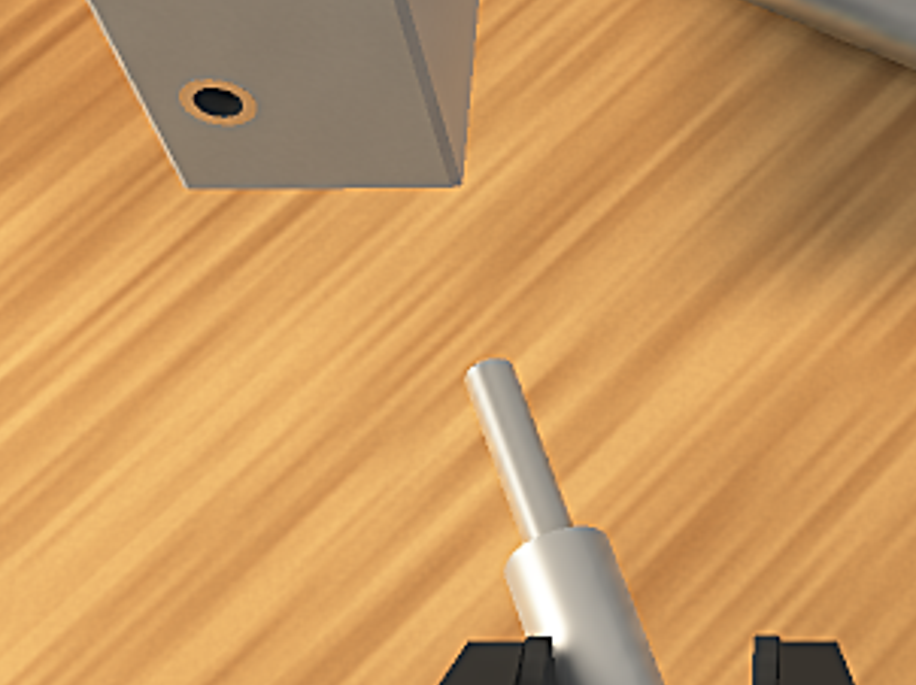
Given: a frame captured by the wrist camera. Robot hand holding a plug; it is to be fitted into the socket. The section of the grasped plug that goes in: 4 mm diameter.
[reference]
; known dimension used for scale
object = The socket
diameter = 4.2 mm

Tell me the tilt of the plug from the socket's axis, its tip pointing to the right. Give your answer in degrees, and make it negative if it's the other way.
-19
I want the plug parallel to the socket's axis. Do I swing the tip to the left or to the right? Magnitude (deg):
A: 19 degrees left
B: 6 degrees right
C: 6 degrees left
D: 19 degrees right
D
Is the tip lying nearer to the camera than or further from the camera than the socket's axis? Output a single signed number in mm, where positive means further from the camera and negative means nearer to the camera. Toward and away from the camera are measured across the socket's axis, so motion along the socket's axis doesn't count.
-9.5
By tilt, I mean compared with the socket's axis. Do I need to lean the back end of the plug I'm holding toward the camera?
No.
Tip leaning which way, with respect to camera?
Away from the camera.
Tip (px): x=487, y=368
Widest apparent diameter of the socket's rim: 51 px
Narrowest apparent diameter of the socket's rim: 28 px
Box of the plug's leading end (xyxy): [469, 357, 504, 379]
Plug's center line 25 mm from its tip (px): x=586, y=637
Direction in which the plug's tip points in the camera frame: [-0.36, -0.81, 0.46]
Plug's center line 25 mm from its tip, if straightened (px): x=463, y=668
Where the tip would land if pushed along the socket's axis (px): x=509, y=81
